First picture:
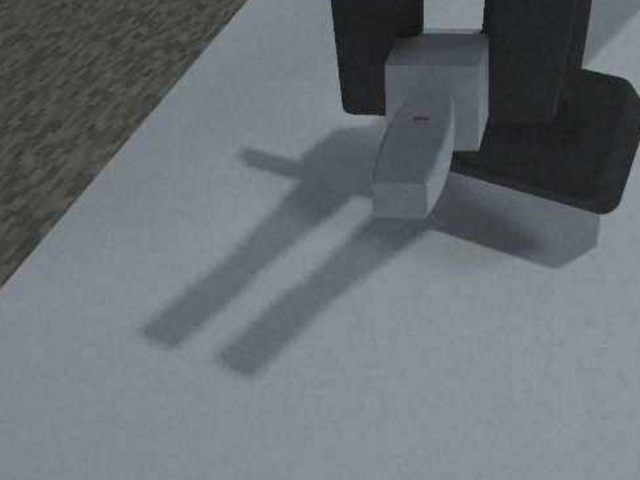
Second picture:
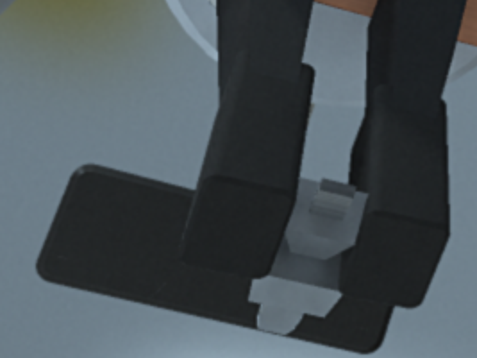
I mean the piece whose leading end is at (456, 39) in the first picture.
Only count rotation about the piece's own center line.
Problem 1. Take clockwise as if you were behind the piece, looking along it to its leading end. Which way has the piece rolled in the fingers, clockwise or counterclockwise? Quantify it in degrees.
Counterclockwise, 2.7°
